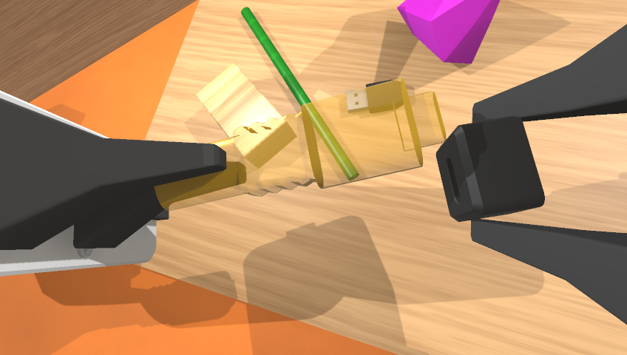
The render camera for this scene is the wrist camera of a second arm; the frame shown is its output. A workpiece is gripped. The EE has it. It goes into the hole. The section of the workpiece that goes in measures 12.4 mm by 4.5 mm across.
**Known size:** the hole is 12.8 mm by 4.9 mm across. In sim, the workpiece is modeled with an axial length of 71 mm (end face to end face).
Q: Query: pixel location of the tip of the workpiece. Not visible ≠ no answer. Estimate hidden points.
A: (439, 116)
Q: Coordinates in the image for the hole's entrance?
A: (452, 180)
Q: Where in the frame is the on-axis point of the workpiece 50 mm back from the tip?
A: (237, 165)
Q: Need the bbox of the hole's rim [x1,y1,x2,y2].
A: [446, 158, 459, 203]
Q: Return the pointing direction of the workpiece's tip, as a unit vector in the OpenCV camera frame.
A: [0.96, -0.22, -0.19]
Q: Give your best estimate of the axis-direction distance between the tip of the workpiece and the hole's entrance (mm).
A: 6.0 mm
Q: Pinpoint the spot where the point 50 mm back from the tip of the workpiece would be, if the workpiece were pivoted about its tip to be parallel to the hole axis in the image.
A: (227, 154)
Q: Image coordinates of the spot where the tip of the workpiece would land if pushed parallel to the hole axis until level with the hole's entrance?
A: (466, 111)
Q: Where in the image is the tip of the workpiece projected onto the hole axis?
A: (430, 184)
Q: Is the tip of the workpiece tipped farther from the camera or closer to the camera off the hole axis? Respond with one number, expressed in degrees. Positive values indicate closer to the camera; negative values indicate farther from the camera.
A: 7
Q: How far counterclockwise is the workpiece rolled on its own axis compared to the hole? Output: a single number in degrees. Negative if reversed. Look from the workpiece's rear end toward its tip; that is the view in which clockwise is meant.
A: -1
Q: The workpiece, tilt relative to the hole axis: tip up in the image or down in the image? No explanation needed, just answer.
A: up
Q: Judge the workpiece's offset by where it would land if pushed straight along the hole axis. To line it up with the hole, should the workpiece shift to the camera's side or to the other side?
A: the other side
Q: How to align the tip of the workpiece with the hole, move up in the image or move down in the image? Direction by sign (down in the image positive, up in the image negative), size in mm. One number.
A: 16.4
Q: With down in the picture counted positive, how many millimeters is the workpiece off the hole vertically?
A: -16.4 mm
